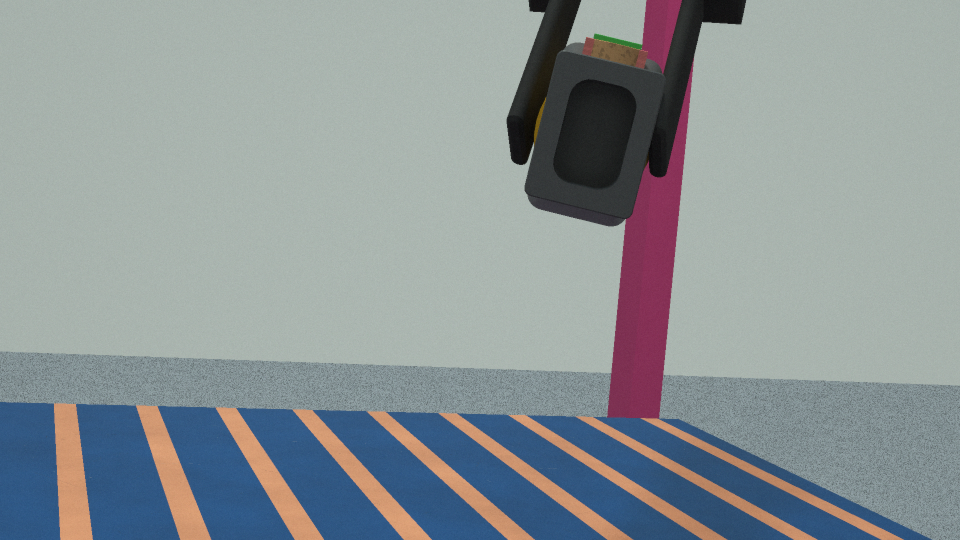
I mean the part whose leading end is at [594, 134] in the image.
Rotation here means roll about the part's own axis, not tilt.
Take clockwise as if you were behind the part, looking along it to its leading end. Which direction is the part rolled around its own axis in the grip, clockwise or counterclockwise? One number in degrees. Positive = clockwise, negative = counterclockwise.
-9

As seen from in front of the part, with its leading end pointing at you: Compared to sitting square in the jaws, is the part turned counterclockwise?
no

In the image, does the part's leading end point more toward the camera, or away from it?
toward

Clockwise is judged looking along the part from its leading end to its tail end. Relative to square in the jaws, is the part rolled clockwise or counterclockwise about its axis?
clockwise
